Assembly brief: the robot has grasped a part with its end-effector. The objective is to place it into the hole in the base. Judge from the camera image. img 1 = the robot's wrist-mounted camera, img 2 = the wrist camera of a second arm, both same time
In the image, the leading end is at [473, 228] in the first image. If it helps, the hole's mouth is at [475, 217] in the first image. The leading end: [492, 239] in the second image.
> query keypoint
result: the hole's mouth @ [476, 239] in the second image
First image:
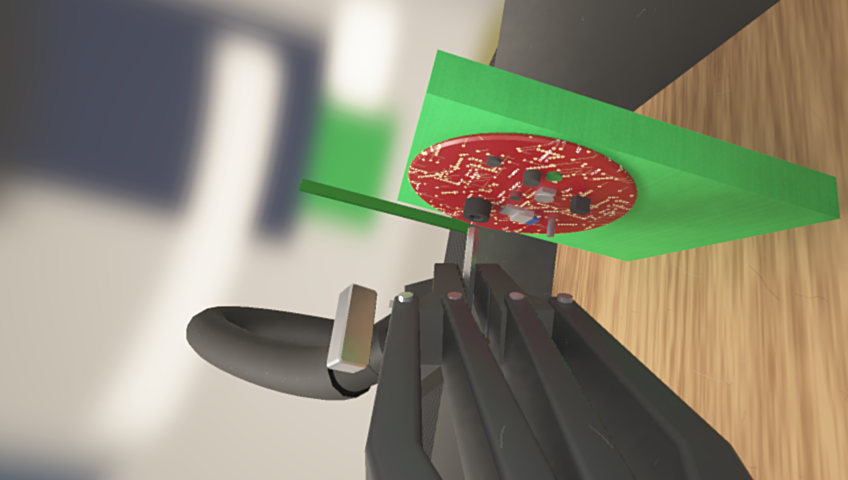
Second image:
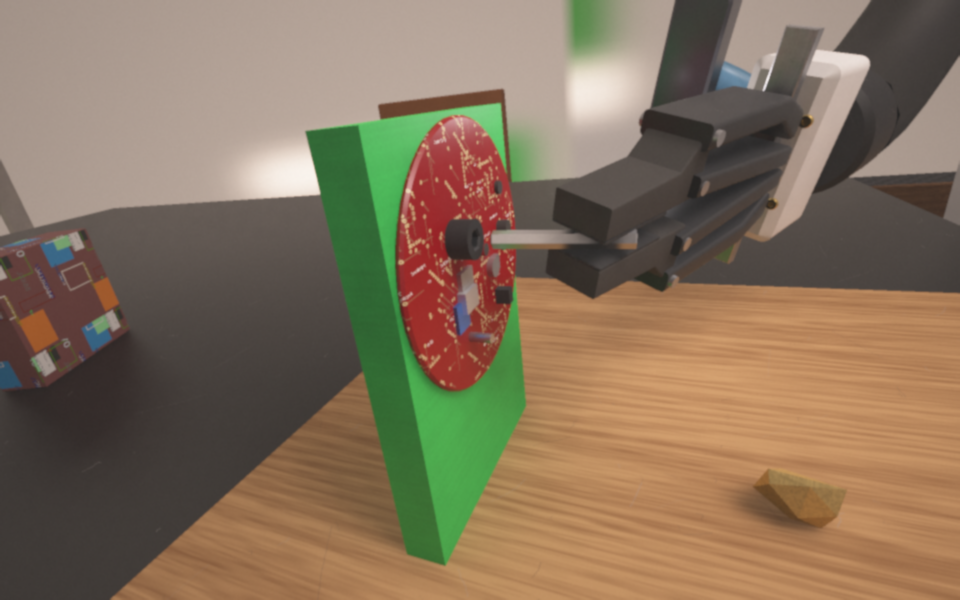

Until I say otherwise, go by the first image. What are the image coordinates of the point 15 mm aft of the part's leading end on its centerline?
[470, 259]
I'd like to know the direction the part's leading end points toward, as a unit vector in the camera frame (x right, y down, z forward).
[0.15, -0.91, 0.38]
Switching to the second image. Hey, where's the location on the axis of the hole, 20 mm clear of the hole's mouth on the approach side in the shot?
[539, 239]
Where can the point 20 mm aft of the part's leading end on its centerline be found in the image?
[558, 239]
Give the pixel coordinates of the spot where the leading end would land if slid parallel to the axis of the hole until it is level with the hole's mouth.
[475, 239]
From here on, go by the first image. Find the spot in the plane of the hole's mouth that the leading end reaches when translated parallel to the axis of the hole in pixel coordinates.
[475, 218]
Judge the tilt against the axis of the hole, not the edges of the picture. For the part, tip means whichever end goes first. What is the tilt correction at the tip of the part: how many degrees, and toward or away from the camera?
8° toward the camera
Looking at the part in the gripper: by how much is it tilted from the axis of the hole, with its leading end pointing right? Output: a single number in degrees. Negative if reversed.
-4
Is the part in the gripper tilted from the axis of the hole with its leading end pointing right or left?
left
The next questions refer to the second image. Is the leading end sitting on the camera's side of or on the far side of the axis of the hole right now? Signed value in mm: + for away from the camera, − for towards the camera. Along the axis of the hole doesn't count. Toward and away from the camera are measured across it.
-0.1
